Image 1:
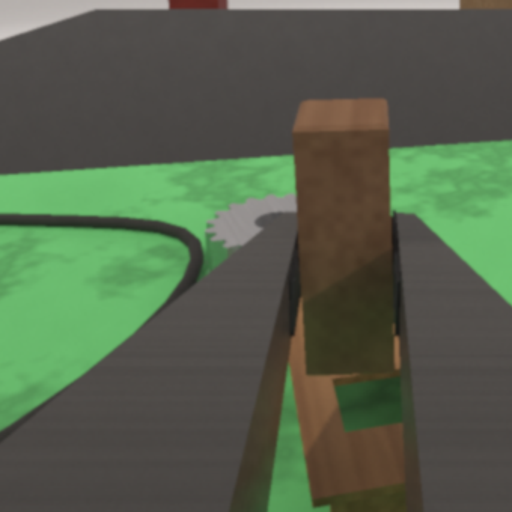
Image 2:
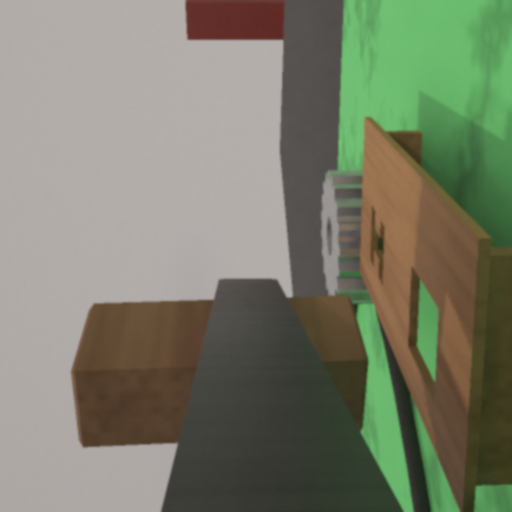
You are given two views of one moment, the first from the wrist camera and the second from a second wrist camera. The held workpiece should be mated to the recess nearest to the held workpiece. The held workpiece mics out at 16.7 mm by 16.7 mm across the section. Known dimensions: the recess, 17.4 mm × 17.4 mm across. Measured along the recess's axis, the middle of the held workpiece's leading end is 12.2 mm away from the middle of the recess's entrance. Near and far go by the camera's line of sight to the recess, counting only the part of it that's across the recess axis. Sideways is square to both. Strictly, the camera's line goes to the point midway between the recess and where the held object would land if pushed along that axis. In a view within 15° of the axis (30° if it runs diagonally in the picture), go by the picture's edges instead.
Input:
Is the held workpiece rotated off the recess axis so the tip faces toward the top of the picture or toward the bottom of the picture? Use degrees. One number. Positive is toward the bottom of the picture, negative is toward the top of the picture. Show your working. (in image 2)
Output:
Tip at [357, 361]
30 mm back along its center line: [194, 368]
If it were straight, that would be at [194, 365]
The difference has a component of 2.5 px toward the bottom of the picture
At about 5.99 px/mm, that's 2.5 / 5.99 = 0.4 mm
Its back end leans asin(0.4 / 30) = 1° that way, so its tip points toward the top of the picture
Answer: -1

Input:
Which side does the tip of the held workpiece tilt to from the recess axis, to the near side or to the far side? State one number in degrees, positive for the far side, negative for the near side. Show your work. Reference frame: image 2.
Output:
If it were straight, the held workpiece would be seen about 80° from end-on
It's seen about 79° from end-on
Its back end leans 80 - 79 = 1° to the near side, so its tip points to the far side
Answer: 1

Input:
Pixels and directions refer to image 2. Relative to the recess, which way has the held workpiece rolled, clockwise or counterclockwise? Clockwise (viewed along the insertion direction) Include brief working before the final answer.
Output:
Across its tip, its midline runs from [354, 393] to [359, 328]
Matched to the recess, that would run from [356, 399] to [358, 323]
So it's rolled about 11° clockwise
Answer: clockwise

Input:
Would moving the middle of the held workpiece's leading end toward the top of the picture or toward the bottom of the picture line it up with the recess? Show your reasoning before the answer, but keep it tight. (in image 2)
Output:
Tip at [357, 361], recess at [422, 329]
Gap along the axis ≈ 12.2 mm
Pushed straight in, it lands at [422, 360]
Its miss has a component of 31.1 px toward the bottom of the picture
Scale that way ≈ 5.83 px/mm
Offset = 31.1 / 5.83 = 5.3 mm
Answer: up
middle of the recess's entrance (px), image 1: [380, 397]
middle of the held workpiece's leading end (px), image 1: [351, 350]
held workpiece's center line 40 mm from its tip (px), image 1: [344, 161]
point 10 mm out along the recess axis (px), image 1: [378, 353]
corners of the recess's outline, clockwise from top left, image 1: [331, 378], [411, 366], [432, 417], [344, 432]
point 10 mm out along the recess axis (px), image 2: [368, 330]
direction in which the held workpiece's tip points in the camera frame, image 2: [1.00, -0.01, 0.07]
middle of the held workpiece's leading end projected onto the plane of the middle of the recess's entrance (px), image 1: [354, 405]

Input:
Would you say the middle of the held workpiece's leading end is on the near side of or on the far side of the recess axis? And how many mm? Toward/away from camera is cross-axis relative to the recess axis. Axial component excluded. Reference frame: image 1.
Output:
near side, 1.9 mm

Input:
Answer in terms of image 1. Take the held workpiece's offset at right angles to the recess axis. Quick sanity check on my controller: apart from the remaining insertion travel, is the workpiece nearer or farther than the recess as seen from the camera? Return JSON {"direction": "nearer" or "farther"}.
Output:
{"direction": "nearer"}

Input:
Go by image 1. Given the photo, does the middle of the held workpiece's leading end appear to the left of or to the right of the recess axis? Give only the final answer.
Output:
left

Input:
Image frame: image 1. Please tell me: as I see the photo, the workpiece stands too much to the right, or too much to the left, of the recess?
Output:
Too much to the left
